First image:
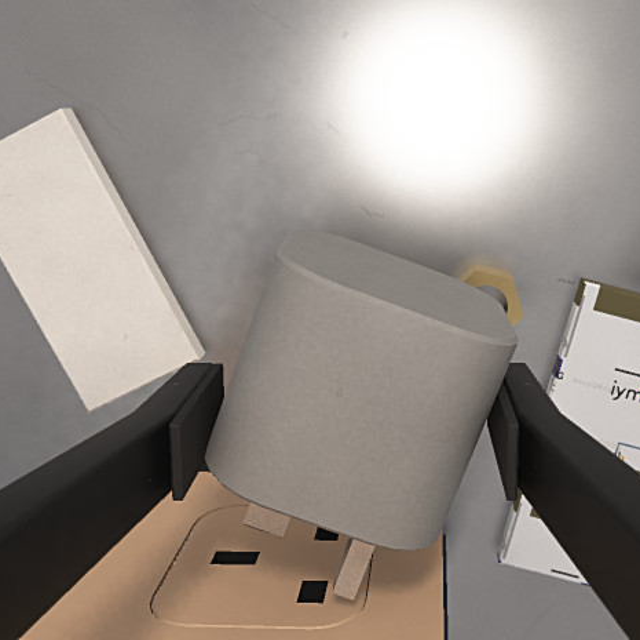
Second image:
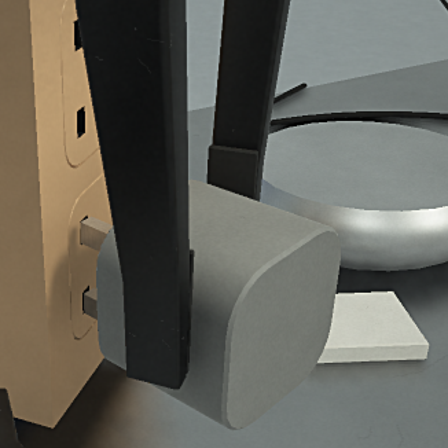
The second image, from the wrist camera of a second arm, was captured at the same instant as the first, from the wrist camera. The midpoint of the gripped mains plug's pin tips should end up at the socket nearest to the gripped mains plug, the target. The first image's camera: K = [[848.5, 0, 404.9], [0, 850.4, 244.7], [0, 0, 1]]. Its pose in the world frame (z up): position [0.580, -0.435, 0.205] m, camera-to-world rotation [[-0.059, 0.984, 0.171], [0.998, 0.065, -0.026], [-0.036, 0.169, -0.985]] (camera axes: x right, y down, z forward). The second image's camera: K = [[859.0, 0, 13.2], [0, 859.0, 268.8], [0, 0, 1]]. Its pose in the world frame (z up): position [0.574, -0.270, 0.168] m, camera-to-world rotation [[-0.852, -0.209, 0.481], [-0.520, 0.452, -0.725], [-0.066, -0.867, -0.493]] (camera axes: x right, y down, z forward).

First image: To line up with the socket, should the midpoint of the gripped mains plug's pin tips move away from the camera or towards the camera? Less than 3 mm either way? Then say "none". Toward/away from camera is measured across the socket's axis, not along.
Away
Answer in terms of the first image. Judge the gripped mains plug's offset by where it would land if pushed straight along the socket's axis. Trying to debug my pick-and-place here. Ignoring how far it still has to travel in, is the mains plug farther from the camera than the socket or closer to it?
Closer
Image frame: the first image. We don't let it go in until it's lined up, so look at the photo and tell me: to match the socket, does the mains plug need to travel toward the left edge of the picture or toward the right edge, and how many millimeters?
Toward the left edge, 5.5 mm
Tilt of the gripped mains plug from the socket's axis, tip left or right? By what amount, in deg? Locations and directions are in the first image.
20° left
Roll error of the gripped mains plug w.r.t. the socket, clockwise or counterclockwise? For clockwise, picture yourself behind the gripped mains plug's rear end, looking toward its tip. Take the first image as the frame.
Counterclockwise
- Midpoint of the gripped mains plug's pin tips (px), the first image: (300, 540)
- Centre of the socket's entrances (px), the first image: (272, 558)
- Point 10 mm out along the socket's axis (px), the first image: (271, 511)
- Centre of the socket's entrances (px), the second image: (98, 250)
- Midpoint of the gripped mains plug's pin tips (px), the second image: (110, 251)
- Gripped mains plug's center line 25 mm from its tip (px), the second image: (183, 284)
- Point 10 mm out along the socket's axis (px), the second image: (132, 256)
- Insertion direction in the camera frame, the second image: [-0.88, -0.18, 0.44]
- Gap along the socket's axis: 6.3 mm
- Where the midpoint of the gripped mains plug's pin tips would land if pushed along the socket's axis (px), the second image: (89, 247)
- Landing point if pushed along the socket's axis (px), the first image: (301, 570)
